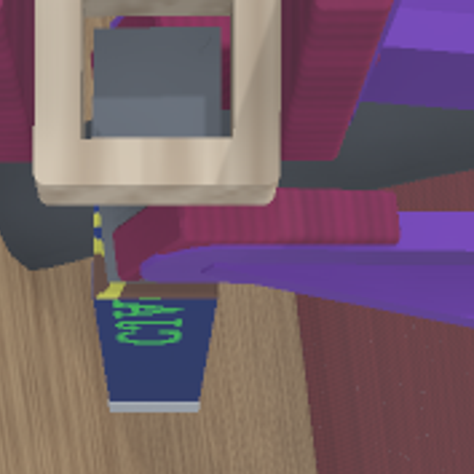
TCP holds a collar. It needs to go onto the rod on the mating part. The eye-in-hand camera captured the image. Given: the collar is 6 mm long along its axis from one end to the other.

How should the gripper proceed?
It's lined up and straight, so slide it straight on.
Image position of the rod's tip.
x=156, y=91
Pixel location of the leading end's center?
x=157, y=89
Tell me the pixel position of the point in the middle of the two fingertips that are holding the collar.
x=157, y=81
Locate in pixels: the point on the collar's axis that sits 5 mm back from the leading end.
x=157, y=66
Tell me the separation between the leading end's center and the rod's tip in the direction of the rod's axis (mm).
1.5 mm
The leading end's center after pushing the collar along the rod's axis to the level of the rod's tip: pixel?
x=156, y=95
